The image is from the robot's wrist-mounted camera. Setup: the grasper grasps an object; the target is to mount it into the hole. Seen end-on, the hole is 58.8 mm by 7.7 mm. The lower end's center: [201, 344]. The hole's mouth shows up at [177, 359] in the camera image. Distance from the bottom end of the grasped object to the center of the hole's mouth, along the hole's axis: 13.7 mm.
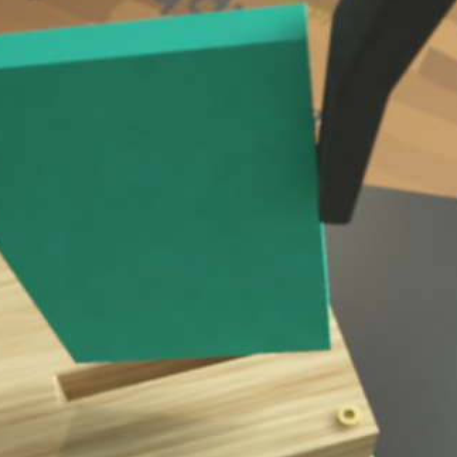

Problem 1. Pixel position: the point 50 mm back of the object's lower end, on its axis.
[148, 200]
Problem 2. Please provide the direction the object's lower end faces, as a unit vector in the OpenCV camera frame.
[0.13, 0.43, 0.90]
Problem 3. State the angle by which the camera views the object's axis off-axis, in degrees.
31 deg
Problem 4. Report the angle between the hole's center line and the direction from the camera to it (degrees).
31 deg
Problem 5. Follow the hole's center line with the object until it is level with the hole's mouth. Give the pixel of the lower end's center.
[205, 374]
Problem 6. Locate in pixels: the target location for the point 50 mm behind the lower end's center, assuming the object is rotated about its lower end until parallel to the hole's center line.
[181, 192]
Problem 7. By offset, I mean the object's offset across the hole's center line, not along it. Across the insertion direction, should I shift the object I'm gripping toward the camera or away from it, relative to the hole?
I should shift it away from the camera.
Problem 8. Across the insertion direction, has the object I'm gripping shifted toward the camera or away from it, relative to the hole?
It has shifted toward the camera.
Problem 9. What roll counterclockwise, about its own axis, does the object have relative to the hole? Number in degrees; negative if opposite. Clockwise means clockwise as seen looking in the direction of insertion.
-16
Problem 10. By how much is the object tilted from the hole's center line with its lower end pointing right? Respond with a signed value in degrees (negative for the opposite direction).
7
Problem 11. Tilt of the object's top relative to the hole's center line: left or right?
Left
